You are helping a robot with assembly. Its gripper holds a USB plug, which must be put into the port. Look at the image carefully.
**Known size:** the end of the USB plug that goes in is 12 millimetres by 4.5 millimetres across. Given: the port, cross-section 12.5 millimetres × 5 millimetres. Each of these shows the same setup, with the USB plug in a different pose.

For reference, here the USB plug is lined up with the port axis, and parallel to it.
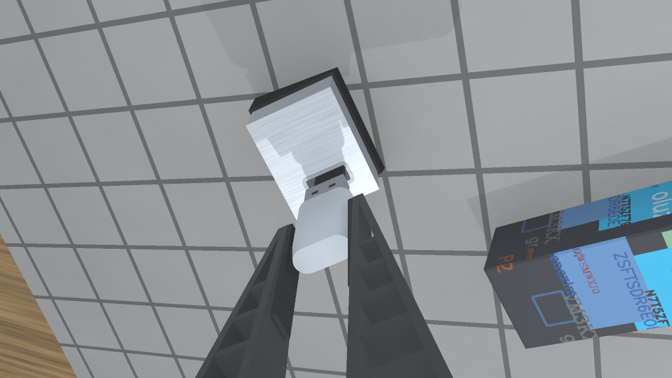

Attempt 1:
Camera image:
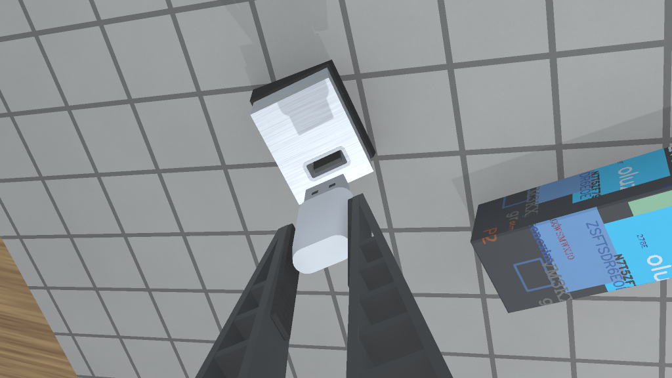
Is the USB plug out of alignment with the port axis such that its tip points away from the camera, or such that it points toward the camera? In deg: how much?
away, 1°
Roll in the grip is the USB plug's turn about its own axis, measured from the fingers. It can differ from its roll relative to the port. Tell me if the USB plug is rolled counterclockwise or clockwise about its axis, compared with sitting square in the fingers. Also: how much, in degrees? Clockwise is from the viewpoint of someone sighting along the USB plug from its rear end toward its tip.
0°
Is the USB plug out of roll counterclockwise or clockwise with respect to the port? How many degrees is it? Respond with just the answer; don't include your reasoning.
0°
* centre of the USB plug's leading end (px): x=327, y=188
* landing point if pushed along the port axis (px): x=325, y=160

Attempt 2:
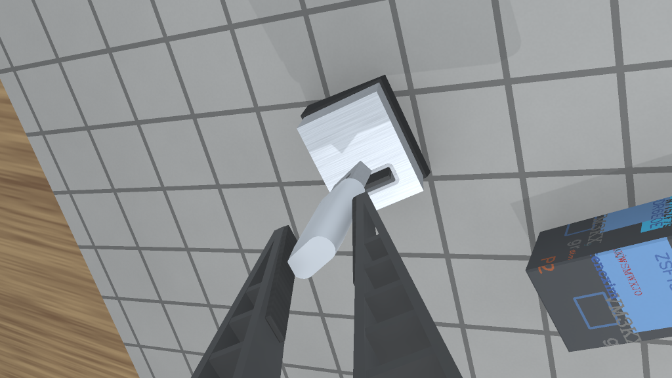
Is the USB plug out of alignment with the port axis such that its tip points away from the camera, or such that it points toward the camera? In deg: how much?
toward, 10°
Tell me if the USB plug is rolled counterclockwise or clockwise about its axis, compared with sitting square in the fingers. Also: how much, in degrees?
counterclockwise, 24°
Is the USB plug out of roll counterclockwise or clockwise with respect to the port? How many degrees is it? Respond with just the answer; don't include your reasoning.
counterclockwise, 22°
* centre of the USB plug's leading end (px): x=352, y=178
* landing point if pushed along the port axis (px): x=357, y=161

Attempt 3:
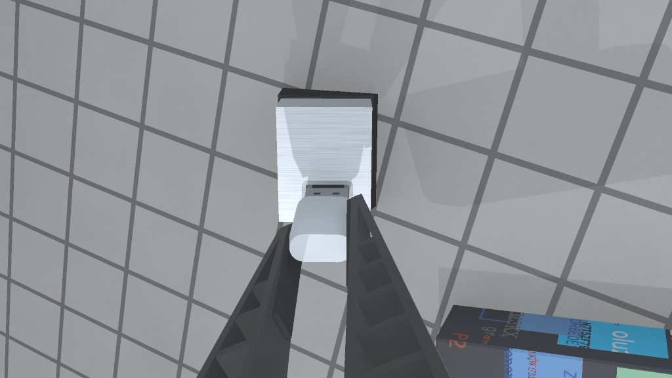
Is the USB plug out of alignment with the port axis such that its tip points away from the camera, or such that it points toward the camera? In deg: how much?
0°
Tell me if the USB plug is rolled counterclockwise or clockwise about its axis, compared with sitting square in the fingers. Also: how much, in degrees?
clockwise, 25°
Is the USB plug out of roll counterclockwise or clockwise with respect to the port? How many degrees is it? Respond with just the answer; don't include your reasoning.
0°
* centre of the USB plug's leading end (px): x=327, y=195
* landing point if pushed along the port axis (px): x=327, y=193

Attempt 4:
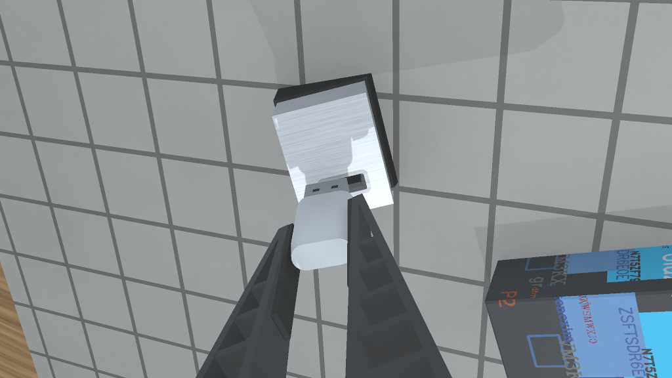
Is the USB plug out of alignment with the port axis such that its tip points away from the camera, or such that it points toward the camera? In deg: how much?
0°
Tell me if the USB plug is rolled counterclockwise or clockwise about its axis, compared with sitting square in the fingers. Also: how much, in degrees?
clockwise, 14°
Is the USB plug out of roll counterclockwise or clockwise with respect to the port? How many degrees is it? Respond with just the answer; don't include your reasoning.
clockwise, 3°
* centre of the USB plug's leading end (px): x=327, y=188
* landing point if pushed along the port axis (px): x=327, y=186

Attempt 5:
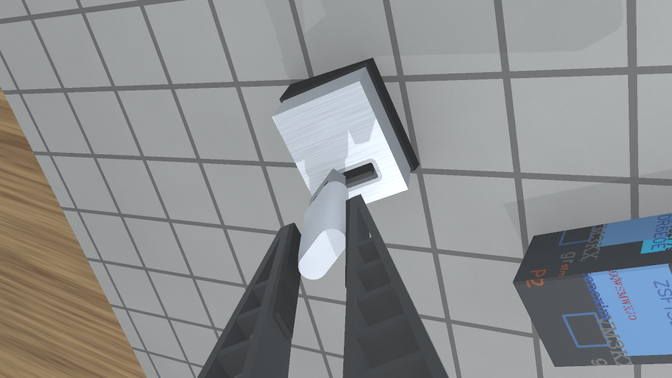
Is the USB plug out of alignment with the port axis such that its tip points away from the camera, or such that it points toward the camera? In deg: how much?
away, 6°
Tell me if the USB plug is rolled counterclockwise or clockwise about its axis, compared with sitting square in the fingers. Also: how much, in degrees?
counterclockwise, 30°
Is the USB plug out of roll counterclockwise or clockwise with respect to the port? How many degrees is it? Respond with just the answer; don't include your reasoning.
counterclockwise, 31°
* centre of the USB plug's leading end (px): x=327, y=188
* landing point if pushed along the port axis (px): x=328, y=186

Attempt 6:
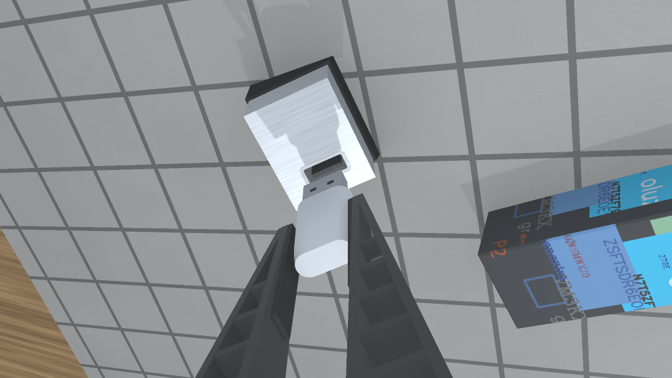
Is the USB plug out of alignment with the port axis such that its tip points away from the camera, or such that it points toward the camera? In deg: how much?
0°
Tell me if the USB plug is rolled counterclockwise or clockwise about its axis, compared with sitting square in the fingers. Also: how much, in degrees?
0°
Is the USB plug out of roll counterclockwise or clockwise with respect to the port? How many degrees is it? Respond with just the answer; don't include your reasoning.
0°
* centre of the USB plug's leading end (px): x=325, y=183
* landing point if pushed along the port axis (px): x=325, y=169
